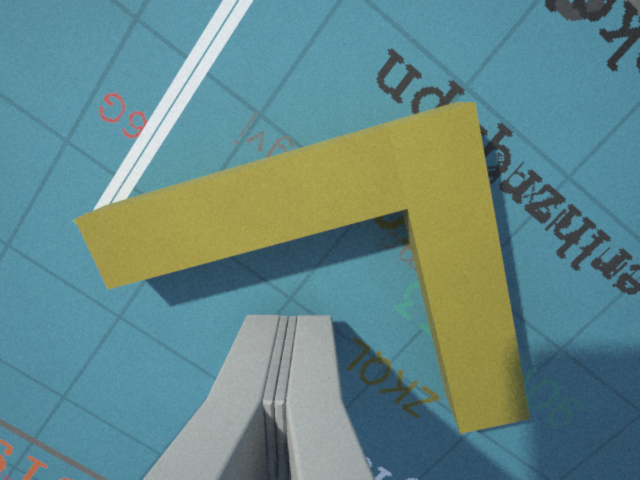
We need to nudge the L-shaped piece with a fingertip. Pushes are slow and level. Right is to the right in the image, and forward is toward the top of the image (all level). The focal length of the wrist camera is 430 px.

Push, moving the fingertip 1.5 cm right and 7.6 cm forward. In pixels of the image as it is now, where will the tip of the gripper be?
(358, 13)

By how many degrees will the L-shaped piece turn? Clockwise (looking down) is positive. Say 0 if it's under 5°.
26

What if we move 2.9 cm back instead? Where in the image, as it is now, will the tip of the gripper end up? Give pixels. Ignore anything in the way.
(292, 445)

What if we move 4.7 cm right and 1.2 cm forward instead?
(485, 311)
